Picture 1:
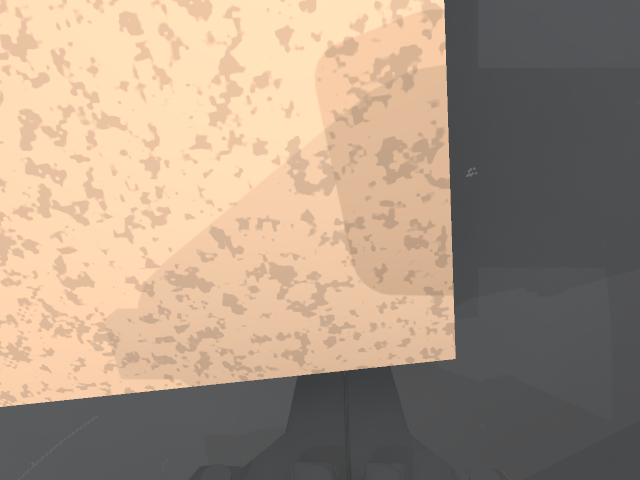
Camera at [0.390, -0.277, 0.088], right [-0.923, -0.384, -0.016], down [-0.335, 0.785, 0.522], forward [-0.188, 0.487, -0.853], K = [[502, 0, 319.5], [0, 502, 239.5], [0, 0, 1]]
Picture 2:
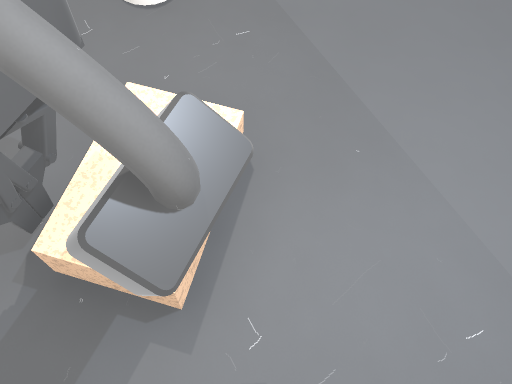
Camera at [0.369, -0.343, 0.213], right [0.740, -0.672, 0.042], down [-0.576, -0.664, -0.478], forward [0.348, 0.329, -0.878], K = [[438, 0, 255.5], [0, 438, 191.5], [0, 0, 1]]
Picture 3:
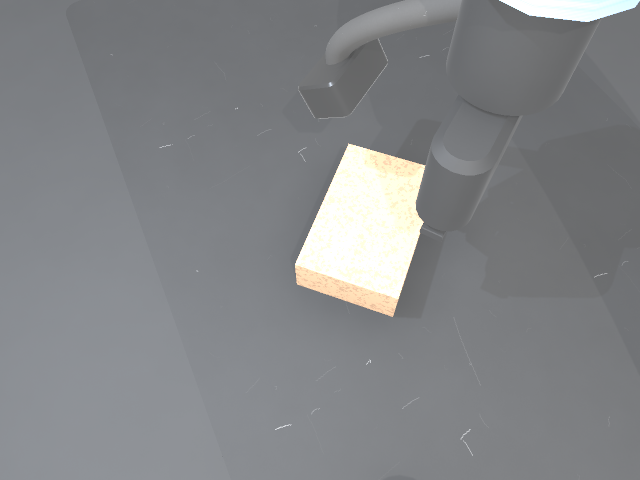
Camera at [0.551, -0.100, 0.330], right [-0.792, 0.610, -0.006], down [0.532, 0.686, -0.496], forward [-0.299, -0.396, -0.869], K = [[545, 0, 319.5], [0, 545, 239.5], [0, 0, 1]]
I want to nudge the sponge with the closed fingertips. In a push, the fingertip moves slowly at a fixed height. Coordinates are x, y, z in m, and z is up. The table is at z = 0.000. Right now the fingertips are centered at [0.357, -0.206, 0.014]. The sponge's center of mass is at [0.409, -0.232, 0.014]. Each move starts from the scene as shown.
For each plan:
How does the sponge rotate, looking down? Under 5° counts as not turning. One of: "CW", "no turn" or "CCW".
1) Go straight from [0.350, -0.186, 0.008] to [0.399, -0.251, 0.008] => CCW
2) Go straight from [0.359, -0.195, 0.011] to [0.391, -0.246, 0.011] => CCW
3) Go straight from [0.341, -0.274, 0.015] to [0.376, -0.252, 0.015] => no turn
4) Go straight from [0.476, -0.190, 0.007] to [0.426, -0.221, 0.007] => no turn
